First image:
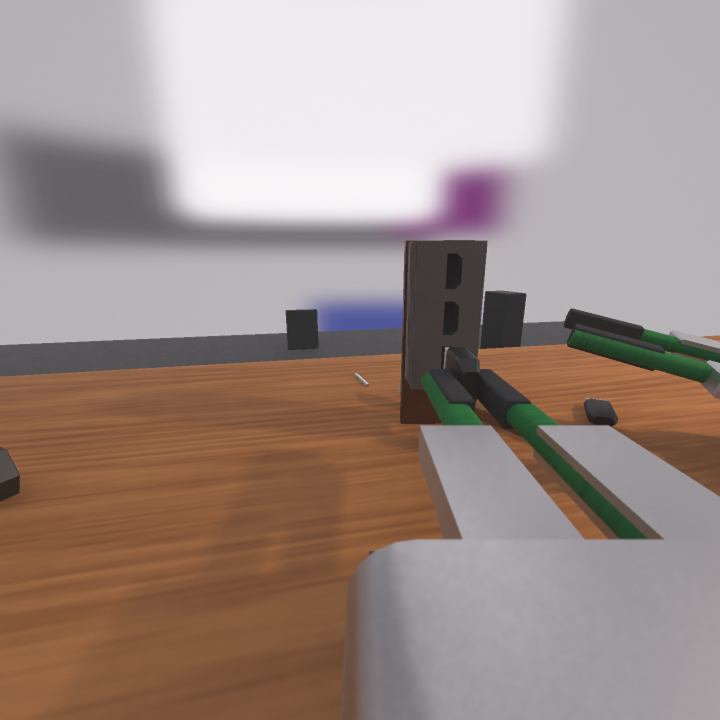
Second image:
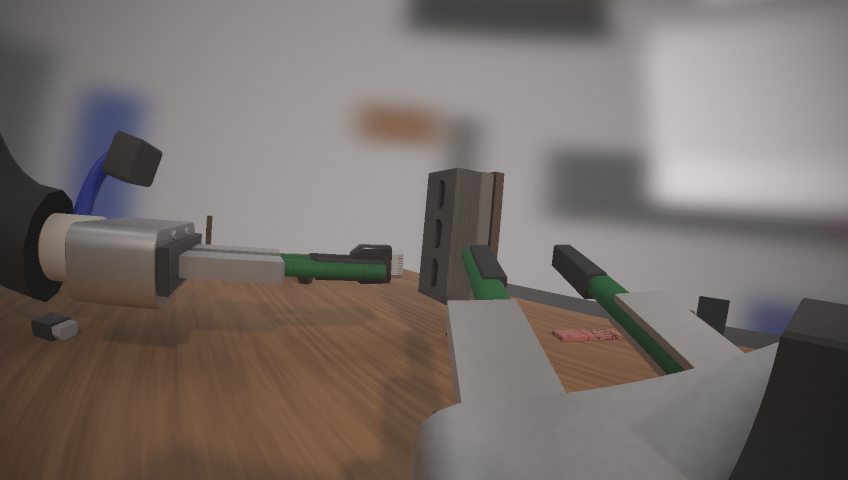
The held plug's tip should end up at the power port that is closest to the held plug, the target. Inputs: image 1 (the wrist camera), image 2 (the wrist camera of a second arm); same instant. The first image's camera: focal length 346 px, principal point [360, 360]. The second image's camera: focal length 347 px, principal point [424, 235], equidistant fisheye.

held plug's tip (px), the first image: [451, 364]
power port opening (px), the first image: [448, 362]
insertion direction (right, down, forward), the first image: [0.00, -0.26, 0.97]
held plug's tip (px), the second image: [401, 263]
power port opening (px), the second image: [434, 273]
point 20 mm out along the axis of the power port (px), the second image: [407, 272]
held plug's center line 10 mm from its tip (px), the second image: [386, 263]
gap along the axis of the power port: 23.0 mm
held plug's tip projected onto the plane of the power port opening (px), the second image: [431, 264]
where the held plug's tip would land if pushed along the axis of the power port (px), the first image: [441, 354]
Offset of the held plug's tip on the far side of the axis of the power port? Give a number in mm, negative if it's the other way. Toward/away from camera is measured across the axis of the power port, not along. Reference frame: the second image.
3.8
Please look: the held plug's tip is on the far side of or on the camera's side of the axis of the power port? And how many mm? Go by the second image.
far side, 3.8 mm
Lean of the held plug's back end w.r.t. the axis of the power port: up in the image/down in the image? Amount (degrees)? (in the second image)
down, 2°
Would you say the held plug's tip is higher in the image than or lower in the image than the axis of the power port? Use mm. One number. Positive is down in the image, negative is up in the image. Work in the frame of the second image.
-5.7
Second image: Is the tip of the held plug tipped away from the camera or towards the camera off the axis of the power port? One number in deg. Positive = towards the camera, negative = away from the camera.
0
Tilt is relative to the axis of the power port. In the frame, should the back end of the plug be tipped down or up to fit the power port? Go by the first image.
up
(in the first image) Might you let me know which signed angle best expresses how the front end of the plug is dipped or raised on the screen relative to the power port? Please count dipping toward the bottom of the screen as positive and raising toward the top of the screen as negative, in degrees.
-2°
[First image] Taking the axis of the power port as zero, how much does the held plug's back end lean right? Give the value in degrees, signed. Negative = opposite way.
0
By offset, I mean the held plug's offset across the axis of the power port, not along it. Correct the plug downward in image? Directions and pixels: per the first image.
Yes
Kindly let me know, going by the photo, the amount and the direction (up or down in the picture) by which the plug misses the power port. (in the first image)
Up, 5.1 mm
